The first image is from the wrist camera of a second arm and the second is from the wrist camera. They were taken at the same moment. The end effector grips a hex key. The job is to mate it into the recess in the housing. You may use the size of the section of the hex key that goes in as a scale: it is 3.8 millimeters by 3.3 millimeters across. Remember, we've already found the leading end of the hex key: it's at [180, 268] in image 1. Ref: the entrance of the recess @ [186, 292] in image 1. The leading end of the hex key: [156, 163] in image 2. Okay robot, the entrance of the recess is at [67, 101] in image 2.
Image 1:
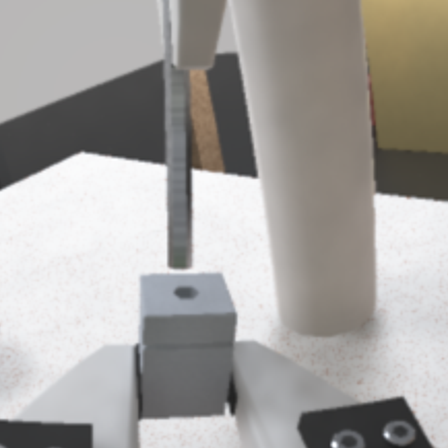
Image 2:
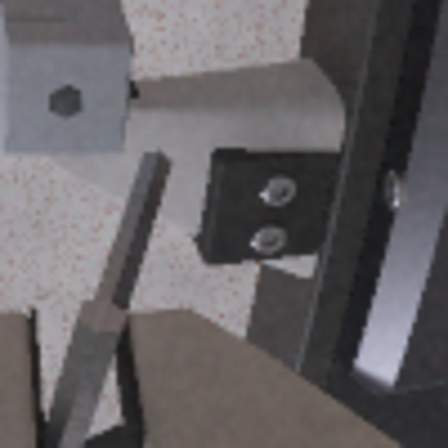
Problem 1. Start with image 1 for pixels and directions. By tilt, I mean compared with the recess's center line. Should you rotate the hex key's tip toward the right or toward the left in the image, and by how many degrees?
Toward the left, 3°

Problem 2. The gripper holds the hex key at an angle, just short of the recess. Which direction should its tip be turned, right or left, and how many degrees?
Left, 3 degrees

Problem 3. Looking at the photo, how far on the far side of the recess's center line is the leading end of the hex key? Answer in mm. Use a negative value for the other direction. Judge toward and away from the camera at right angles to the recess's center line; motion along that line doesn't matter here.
-9

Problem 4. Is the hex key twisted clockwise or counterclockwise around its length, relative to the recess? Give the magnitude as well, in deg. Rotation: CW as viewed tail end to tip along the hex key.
Unclear from this view: probably between 16° clockwise and 16° counterclockwise. I'd look again from closer, or from another side.

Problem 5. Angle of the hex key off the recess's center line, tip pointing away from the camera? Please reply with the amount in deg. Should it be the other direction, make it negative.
-20

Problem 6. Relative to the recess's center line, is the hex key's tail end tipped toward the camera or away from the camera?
Away
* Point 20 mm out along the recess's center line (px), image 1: [191, 181]
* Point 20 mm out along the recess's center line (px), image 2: [90, 203]
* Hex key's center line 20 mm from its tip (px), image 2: [120, 274]
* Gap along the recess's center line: 10 mm
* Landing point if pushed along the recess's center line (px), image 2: [141, 118]
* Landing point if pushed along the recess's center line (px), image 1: [177, 322]
